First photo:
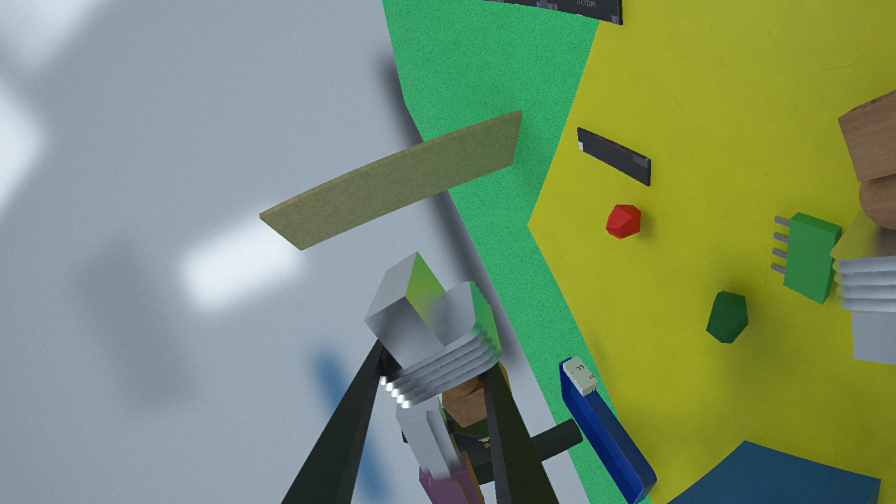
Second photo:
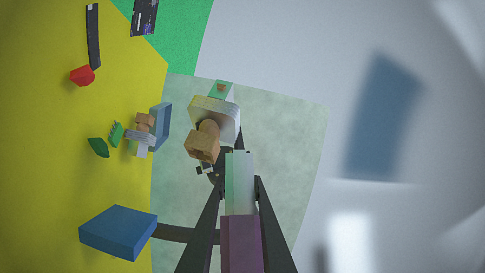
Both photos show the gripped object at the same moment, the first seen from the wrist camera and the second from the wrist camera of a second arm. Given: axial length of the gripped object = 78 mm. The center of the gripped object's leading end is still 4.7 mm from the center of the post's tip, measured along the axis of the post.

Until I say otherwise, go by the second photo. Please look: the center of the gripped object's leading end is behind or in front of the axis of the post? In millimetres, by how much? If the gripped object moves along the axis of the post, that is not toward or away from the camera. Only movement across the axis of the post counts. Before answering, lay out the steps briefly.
Leading end at (199, 155), post at (239, 155)
Gap along the axis ≈ 4.7 mm
Pushed straight on, it lands at (199, 159)
Its miss has a component of 5.5 px away from the viewer
Scale that way ≈ 0.42 px/mm
Offset = 5.5 / 0.42 = 13.1 mm
Answer: Behind, 13.1 mm
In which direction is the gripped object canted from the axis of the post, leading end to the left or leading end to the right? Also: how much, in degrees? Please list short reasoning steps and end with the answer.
Leading end at (199, 155)
50 mm back along its center line: (217, 115)
If it were straight, that would be at (203, 114)
The difference has a component of 14.1 px to the right
At about 0.9 px/mm, that's 14.1 / 0.9 = 15.7 mm
Its tail end leans asin(15.7 / 50) = 18° that way, so its leading end points to the left
Answer: Left, 18 degrees
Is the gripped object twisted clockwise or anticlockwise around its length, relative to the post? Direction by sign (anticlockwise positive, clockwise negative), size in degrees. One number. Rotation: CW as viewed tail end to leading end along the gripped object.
-2
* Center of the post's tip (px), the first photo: (417, 406)
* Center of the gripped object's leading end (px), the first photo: (485, 398)
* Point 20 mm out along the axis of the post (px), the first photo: (405, 379)
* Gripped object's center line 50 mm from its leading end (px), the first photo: (430, 328)
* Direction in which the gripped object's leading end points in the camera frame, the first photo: [0.54, 0.80, 0.25]
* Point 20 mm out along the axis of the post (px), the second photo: (238, 136)
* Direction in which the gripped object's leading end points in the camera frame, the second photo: [-0.29, 0.83, -0.48]
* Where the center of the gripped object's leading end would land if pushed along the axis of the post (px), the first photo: (486, 404)
